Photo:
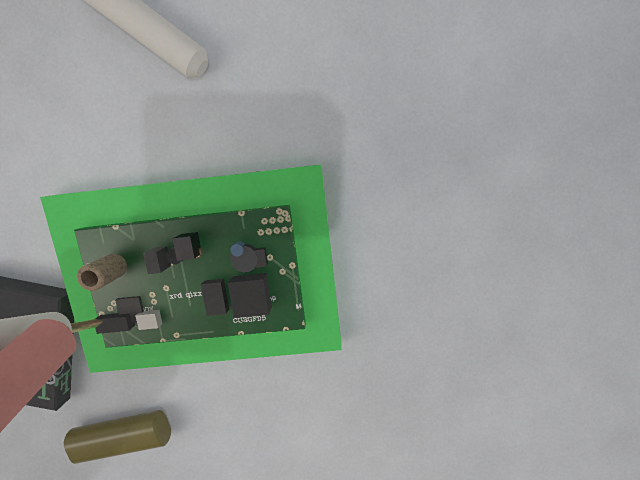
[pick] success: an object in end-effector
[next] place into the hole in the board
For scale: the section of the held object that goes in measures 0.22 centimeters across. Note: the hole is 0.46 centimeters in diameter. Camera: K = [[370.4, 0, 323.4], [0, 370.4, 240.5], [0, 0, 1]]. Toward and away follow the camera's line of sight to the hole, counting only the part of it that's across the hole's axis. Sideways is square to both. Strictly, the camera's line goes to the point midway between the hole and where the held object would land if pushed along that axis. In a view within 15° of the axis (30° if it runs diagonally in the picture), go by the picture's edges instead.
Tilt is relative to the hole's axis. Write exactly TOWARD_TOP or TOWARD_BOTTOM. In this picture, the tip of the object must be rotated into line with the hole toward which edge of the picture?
TOWARD_TOP
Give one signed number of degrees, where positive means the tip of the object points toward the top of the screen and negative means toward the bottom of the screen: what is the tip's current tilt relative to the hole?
-16
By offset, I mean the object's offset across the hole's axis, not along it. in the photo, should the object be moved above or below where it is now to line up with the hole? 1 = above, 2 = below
1
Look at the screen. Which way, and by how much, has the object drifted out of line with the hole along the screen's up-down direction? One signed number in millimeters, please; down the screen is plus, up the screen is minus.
+11 mm
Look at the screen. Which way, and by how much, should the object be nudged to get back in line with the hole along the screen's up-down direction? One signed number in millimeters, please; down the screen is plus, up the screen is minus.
-11 mm
